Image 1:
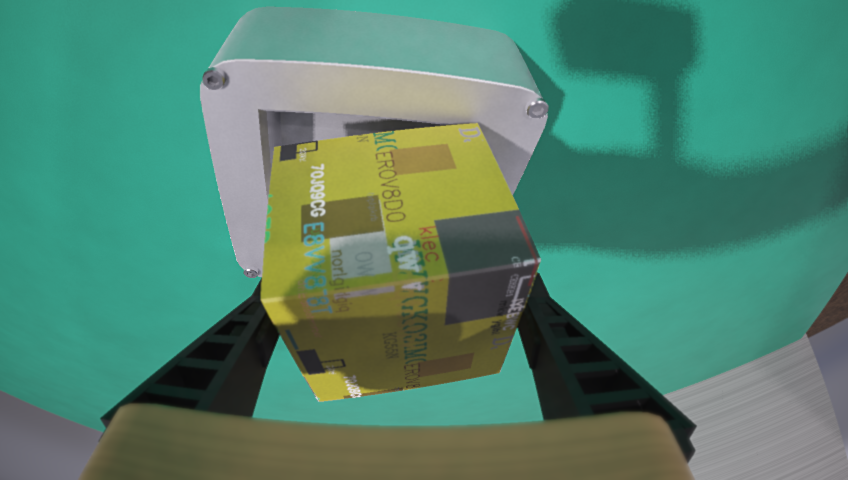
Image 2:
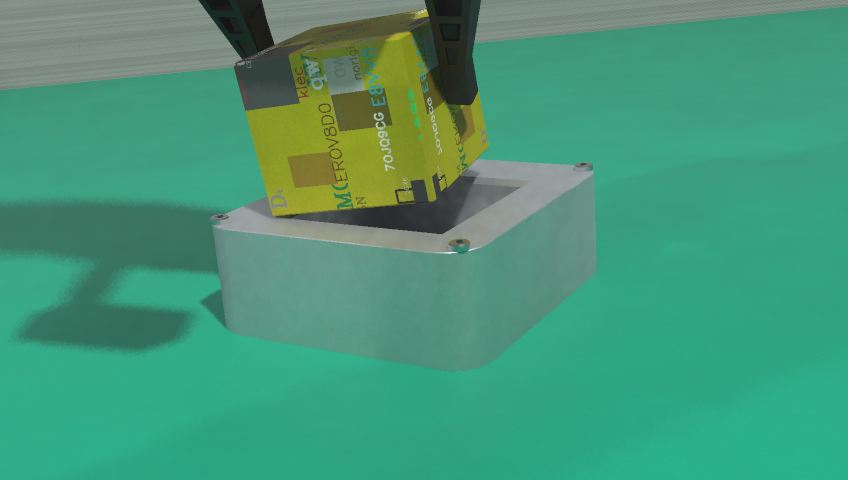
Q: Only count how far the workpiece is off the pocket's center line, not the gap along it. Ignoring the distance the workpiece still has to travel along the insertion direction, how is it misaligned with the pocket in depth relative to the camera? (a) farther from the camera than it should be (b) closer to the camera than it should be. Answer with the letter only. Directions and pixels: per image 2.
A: a
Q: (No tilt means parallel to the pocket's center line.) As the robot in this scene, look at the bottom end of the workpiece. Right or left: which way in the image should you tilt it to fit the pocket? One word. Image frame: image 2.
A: left
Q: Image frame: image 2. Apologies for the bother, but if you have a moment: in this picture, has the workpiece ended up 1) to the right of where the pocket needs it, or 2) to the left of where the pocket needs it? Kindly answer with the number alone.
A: 2
